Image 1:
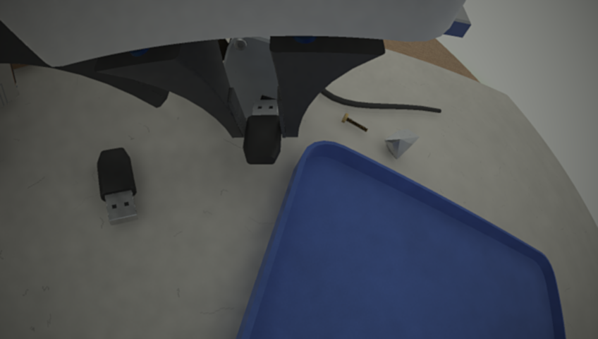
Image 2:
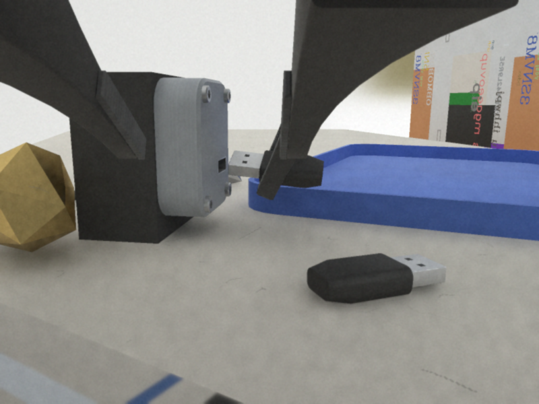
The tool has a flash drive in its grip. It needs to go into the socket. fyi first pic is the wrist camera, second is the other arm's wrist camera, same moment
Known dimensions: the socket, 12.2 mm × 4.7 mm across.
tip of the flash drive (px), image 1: (266, 102)
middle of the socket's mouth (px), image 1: (272, 101)
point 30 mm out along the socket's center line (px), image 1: (266, 142)
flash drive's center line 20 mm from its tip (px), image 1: (263, 133)
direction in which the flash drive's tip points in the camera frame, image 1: [0.00, -0.83, 0.56]
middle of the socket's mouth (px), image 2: (222, 165)
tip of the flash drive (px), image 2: (231, 162)
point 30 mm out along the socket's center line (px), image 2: (298, 167)
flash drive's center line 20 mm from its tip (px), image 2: (282, 168)
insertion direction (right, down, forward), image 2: [-0.99, -0.04, 0.14]
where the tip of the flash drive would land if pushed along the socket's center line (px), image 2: (220, 161)
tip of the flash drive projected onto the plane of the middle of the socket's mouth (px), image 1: (267, 97)
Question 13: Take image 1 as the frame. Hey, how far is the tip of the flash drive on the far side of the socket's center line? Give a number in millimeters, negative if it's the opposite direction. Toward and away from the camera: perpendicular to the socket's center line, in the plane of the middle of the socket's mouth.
-2.1
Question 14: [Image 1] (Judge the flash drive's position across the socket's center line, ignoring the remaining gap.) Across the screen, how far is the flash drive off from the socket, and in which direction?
2.6 mm to the left
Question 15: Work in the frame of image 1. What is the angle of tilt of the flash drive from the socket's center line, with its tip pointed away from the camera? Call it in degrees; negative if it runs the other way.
-6
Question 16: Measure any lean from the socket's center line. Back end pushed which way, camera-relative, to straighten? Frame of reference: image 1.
Toward the camera.
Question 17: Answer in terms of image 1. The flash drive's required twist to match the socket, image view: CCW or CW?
CW
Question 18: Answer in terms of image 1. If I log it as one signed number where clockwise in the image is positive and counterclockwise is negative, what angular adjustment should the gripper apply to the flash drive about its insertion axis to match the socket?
21°
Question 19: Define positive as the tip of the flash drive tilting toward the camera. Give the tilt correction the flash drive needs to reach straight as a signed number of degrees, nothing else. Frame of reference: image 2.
-3
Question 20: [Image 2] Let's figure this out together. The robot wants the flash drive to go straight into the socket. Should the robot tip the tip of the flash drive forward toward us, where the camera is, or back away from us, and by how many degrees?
Back away from us, 3 degrees.
